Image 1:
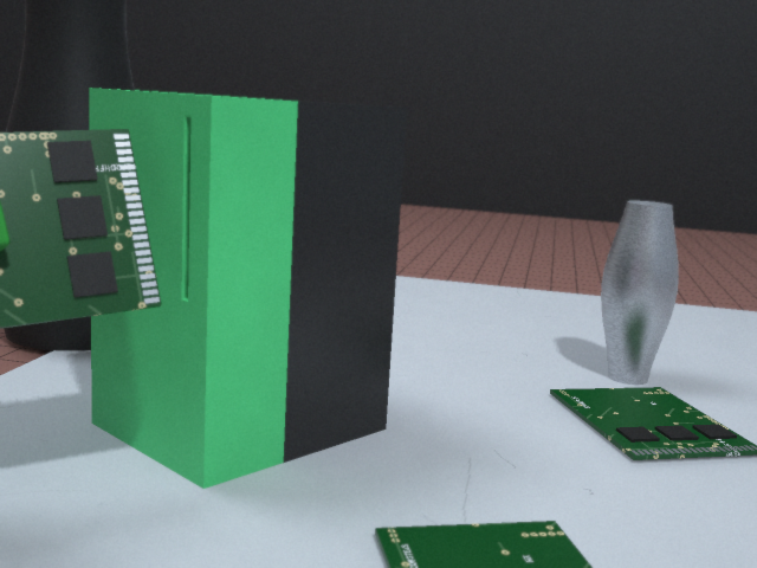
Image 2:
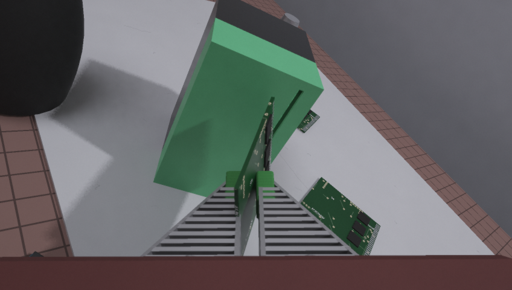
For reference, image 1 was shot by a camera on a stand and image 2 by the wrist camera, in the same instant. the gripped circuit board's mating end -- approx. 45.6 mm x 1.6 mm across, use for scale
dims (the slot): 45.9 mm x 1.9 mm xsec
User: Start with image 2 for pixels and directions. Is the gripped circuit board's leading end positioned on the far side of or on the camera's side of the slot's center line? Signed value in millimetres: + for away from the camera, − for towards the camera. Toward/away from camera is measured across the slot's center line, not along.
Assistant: -0.8

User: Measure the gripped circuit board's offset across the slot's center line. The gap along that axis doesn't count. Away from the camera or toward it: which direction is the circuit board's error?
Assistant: Toward the camera.
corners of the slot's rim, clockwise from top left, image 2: (299, 90), (302, 91), (261, 153), (258, 152)

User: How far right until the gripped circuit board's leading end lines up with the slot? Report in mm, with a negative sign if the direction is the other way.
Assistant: 4.7

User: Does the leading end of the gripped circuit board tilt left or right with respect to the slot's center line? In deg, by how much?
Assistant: right, 15°
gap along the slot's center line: 9.1 mm
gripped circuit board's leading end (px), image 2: (270, 135)
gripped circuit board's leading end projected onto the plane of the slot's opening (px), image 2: (269, 124)
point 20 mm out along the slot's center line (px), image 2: (281, 150)

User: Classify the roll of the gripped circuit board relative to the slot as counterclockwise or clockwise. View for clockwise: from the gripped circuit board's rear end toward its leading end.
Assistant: counterclockwise

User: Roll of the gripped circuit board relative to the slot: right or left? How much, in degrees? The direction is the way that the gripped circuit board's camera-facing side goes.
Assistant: left, 25°

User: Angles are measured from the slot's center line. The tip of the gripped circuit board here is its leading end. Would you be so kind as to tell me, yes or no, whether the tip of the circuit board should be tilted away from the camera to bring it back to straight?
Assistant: No

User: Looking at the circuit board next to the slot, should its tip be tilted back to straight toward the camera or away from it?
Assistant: Its tip should be tilted back toward the camera.
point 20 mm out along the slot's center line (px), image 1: (113, 213)
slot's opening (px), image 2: (278, 124)

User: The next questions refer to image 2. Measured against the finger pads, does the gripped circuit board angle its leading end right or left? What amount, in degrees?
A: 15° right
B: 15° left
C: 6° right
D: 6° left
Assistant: A
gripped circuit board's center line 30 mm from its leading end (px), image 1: (14, 227)
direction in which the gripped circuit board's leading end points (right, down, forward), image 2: [0.24, -0.61, 0.75]
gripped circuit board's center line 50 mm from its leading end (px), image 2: (245, 208)
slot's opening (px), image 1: (186, 210)
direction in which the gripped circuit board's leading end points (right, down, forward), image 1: [0.85, -0.12, 0.51]
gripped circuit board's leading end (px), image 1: (144, 216)
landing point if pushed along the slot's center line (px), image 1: (176, 215)

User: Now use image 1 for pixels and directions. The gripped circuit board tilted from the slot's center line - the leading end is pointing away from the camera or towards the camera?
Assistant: towards

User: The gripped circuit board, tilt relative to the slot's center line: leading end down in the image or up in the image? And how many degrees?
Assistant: up, 2°

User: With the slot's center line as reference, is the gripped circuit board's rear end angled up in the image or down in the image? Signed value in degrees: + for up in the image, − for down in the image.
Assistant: -2
